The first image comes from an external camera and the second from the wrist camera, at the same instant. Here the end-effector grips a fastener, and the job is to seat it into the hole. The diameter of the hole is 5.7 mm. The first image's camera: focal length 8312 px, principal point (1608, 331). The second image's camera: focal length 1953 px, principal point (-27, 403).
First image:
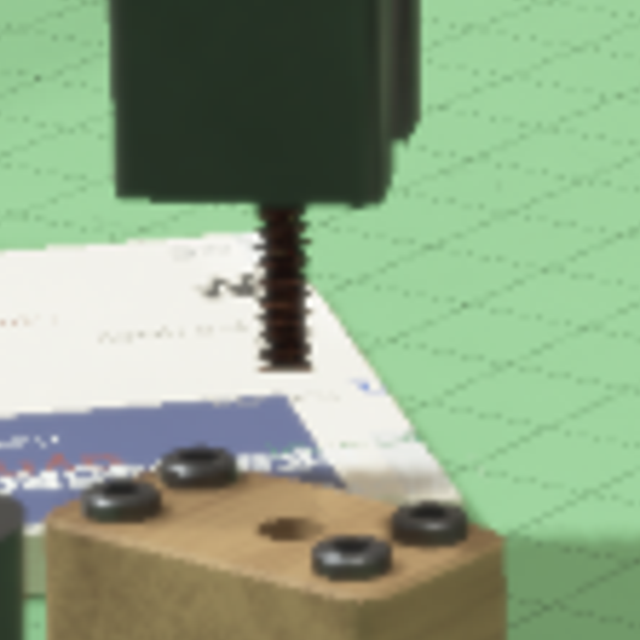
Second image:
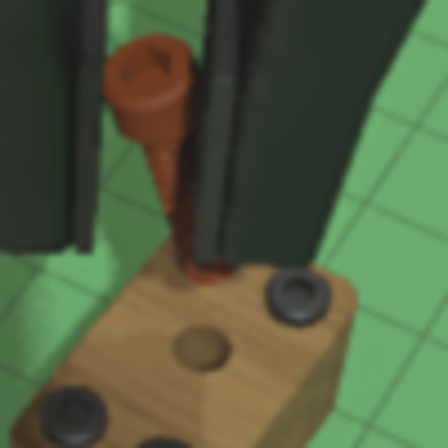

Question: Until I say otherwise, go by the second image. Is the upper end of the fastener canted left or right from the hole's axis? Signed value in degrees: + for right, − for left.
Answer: -15
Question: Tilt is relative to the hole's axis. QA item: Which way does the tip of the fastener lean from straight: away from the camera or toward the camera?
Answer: The tip leans 3° away from the camera.
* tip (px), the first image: (284, 371)
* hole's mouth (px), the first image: (291, 529)
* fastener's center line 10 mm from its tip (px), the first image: (282, 246)
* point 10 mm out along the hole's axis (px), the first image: (289, 411)
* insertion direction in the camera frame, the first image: [-0.03, 0.95, 0.30]
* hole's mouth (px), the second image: (202, 348)
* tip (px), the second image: (211, 265)
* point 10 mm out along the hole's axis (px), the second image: (209, 285)
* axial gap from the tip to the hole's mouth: 13.4 mm
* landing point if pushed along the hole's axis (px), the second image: (201, 351)
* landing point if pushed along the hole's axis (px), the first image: (287, 529)
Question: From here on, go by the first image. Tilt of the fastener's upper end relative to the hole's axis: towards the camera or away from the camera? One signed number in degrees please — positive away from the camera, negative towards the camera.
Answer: 15
